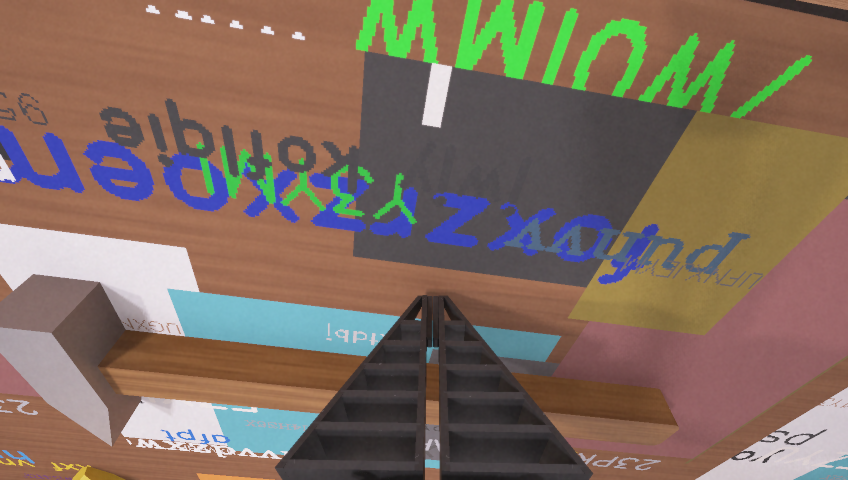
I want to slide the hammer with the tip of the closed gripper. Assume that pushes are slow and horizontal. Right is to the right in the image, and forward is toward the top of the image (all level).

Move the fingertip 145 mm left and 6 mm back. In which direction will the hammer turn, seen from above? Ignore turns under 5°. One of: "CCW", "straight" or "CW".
CCW

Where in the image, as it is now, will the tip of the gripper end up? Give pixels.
(26, 304)

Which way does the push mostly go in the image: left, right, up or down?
left

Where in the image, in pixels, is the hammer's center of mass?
(136, 365)

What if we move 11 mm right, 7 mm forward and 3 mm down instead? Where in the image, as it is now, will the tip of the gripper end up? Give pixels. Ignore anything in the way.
(466, 278)

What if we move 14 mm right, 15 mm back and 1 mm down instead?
(469, 326)
